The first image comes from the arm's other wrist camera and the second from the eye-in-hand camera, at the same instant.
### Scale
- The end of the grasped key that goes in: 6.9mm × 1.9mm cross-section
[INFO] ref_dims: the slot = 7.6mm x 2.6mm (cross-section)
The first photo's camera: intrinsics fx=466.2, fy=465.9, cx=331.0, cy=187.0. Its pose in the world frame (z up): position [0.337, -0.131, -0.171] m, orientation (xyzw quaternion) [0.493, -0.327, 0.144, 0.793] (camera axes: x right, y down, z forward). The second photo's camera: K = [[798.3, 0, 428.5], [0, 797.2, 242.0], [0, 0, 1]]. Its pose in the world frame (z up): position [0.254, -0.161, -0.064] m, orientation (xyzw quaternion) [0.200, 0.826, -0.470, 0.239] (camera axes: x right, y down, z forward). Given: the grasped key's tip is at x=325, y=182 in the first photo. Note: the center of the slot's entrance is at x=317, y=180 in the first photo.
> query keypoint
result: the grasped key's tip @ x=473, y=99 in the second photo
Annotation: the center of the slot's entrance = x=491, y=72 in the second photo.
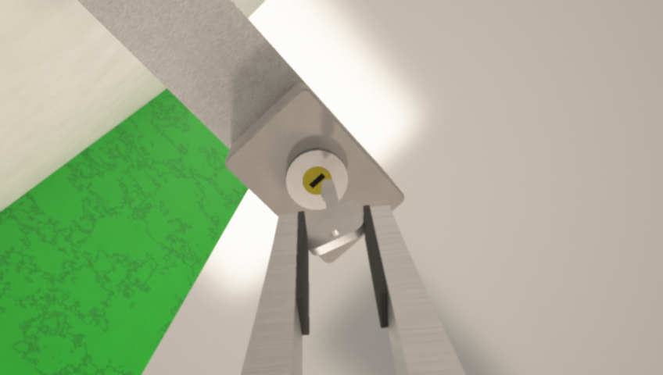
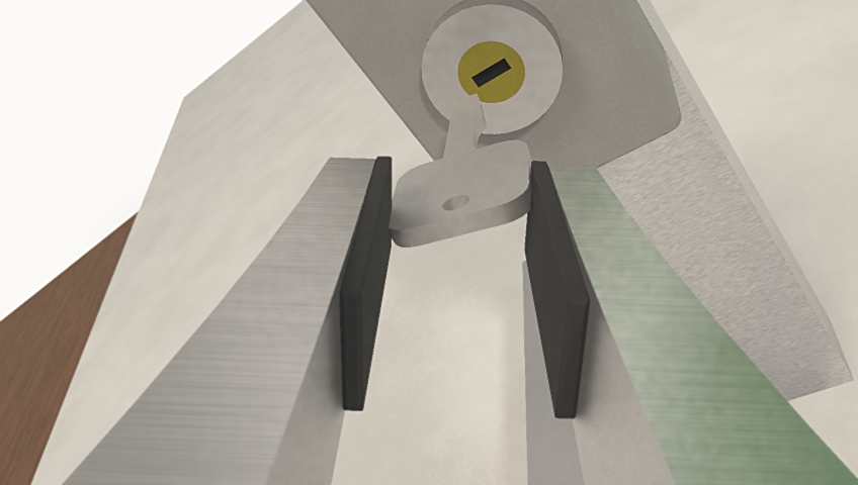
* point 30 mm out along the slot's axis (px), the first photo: x=324, y=204
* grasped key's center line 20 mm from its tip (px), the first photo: x=329, y=204
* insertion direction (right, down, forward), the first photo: [-0.11, -0.30, 0.95]
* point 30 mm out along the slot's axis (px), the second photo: x=480, y=155
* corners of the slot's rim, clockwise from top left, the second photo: x=471, y=77, x=504, y=57, x=511, y=68, x=478, y=87
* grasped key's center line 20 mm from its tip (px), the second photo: x=467, y=143
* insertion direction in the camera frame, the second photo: [0.12, -0.61, 0.78]
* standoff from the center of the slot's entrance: 8 mm
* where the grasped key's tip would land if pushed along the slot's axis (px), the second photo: x=476, y=79
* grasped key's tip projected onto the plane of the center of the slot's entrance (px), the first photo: x=323, y=176

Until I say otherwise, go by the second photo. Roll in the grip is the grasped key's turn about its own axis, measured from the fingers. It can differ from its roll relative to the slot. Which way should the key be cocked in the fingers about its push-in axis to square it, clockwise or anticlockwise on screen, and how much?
clockwise, 20°

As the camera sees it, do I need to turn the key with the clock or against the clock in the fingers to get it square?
with

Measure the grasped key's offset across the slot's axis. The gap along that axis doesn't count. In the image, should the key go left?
No

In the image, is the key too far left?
Yes

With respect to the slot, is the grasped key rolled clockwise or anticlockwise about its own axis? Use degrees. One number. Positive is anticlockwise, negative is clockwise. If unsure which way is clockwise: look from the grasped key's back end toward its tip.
-16

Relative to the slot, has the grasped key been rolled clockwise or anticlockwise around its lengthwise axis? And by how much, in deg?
clockwise, 16°

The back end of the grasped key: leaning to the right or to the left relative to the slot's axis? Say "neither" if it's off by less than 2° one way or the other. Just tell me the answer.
neither

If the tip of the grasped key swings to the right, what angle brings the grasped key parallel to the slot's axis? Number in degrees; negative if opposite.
1

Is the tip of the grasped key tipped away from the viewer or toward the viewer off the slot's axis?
away

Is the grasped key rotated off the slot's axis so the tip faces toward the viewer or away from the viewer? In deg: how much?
away, 7°

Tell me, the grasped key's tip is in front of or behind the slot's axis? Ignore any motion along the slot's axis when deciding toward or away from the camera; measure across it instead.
behind

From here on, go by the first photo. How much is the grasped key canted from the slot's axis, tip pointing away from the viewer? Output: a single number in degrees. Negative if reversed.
-7
